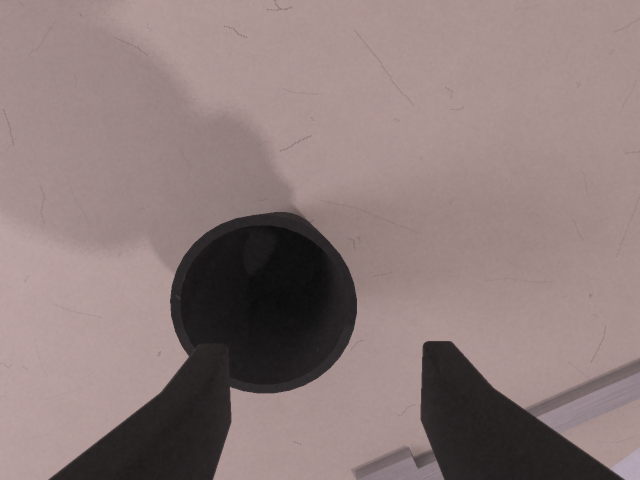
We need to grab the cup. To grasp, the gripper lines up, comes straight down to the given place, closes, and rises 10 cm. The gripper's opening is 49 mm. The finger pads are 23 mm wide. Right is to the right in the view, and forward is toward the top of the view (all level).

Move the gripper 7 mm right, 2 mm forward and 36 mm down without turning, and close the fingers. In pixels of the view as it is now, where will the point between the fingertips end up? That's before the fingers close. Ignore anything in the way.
(344, 325)

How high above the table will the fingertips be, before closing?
95 mm

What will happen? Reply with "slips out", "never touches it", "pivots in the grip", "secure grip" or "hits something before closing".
never touches it

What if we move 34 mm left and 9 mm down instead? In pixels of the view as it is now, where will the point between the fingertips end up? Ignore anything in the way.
(200, 369)

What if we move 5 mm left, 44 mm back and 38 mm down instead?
(309, 449)

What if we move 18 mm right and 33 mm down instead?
(379, 334)

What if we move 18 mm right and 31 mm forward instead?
(398, 267)
